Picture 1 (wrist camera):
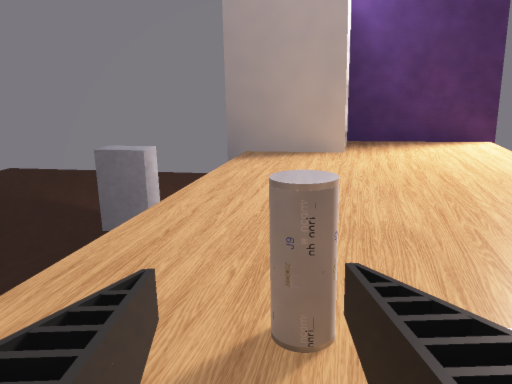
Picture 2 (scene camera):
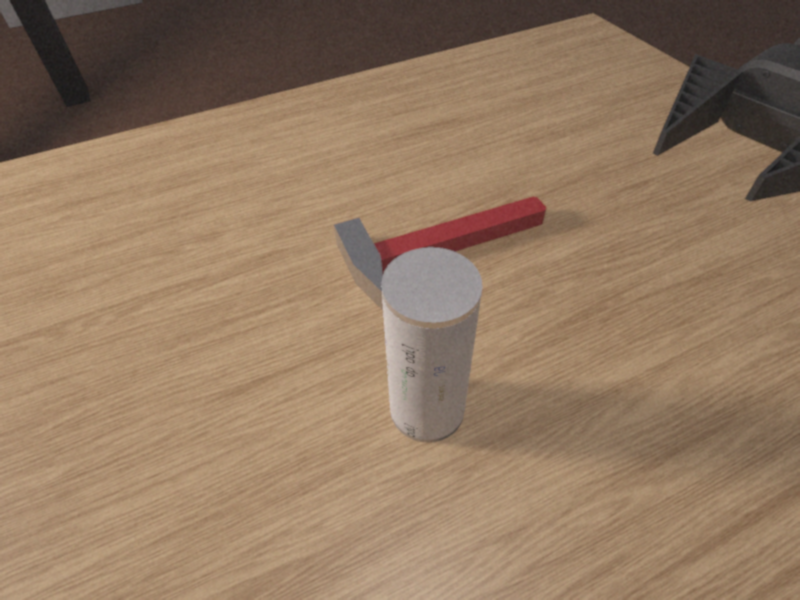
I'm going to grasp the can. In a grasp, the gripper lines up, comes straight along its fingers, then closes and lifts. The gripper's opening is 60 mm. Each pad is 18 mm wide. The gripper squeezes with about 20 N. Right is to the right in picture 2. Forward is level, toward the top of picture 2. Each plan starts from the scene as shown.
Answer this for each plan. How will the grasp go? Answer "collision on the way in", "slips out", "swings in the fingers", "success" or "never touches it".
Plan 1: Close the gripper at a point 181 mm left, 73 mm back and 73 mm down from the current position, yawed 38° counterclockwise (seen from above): slips out
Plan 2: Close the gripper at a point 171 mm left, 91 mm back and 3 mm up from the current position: success
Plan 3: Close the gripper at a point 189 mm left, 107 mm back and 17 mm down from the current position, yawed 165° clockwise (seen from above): slips out
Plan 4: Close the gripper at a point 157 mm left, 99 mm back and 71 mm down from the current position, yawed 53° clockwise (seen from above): slips out
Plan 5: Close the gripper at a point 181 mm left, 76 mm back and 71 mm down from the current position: collision on the way in
